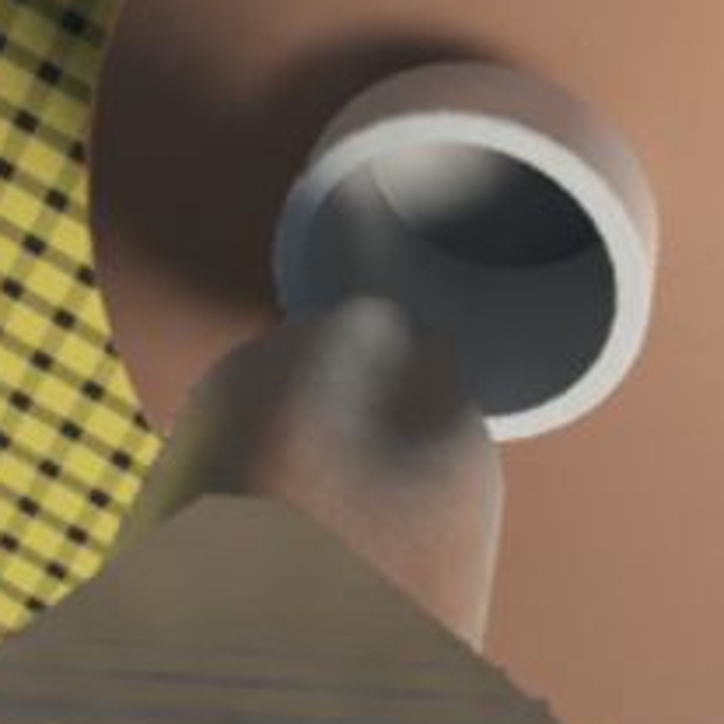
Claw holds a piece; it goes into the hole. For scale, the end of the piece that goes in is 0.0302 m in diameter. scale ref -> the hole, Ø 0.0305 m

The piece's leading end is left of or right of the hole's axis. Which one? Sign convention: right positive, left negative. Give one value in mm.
-5.1
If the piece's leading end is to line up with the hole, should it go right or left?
right
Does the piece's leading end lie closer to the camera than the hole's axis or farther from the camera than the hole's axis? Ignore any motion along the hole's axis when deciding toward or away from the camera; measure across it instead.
farther
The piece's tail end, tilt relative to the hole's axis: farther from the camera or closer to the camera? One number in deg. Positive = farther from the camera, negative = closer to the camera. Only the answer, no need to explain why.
-6
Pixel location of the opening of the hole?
(456, 284)
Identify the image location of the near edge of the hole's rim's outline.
(506, 152)
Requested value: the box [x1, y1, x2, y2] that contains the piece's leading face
[276, 295, 457, 460]
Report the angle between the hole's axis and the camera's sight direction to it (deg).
32 degrees
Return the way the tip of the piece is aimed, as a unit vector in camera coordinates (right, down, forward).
[0.19, -0.32, 0.93]
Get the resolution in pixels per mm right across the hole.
10.6
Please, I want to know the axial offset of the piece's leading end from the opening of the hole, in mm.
1.1 mm
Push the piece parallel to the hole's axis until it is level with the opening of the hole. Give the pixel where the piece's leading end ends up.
(368, 373)
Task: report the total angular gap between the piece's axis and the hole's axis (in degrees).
6 degrees
